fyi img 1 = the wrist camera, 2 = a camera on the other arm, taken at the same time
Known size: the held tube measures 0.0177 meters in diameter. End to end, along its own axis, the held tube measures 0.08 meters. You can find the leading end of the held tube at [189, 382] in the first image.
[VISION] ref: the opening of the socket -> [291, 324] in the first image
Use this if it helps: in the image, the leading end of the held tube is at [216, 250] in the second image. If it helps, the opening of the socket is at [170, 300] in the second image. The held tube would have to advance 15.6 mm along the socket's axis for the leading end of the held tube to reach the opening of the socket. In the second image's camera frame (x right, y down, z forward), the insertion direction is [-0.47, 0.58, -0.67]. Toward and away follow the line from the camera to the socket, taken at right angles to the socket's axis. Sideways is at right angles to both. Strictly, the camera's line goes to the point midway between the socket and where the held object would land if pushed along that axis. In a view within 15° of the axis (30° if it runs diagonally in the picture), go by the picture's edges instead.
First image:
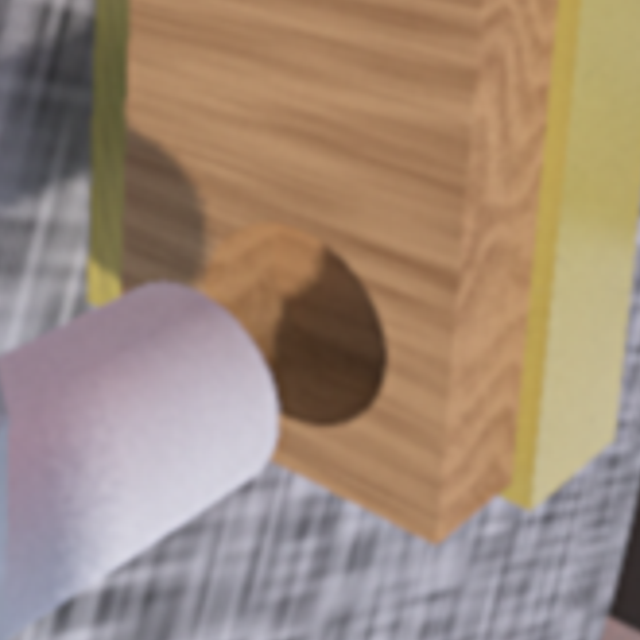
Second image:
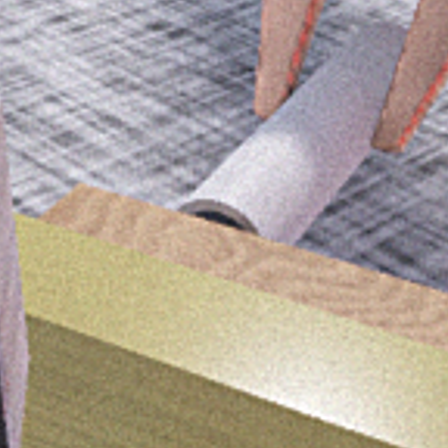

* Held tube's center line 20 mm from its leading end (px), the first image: [33, 471]
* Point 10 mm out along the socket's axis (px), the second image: [200, 267]
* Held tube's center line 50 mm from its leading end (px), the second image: [332, 122]
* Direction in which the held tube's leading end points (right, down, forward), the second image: [-0.47, 0.58, -0.67]
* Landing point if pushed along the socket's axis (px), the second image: [170, 301]
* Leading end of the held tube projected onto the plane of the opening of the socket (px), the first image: [291, 324]
